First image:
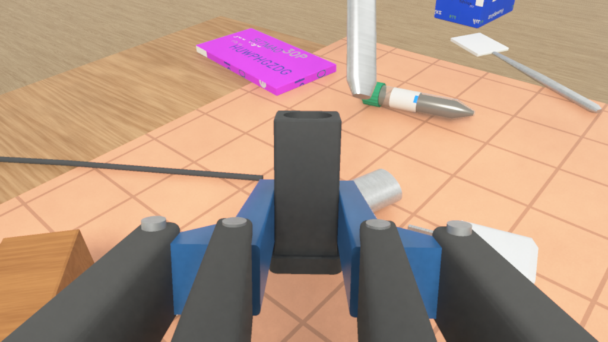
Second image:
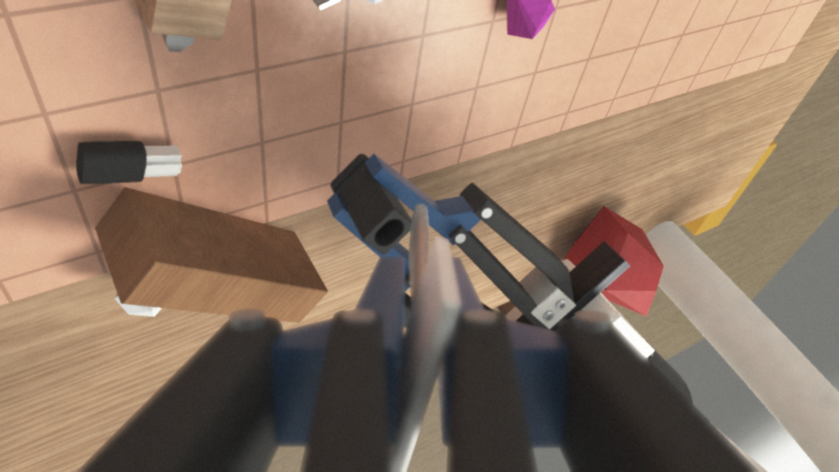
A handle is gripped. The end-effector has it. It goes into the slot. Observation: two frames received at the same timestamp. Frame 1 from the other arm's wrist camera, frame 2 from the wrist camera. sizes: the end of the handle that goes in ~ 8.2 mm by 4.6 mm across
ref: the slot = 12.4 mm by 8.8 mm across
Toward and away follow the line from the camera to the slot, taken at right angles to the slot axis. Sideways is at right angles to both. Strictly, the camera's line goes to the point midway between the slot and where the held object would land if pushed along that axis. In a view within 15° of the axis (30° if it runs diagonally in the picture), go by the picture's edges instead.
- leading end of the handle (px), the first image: (361, 96)
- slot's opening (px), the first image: (307, 115)
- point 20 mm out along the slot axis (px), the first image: (308, 32)
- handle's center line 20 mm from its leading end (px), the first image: (361, 24)
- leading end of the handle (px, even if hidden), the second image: (419, 213)
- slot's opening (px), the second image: (389, 232)
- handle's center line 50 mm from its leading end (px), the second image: (419, 244)
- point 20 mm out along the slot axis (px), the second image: (408, 264)
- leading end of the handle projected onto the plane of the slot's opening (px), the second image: (414, 206)
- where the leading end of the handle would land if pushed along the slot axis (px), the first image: (360, 115)

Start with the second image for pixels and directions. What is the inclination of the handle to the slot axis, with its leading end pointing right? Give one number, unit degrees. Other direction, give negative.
7

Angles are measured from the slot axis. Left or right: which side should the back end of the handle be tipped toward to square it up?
Right

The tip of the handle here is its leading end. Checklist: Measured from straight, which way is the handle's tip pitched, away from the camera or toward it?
The tip is pitched 30° away from the camera.

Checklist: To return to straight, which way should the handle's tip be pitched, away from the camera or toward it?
The tip should be pitched 30° toward the camera.

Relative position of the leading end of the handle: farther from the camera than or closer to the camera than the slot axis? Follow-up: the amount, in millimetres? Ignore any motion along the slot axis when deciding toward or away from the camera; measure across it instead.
closer, 4.1 mm

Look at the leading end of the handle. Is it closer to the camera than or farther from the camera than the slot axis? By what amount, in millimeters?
closer, 4.1 mm

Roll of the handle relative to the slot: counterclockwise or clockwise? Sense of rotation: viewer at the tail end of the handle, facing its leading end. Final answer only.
counterclockwise

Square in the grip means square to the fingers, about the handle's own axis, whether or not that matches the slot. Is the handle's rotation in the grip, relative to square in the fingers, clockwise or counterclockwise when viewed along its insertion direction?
Clockwise
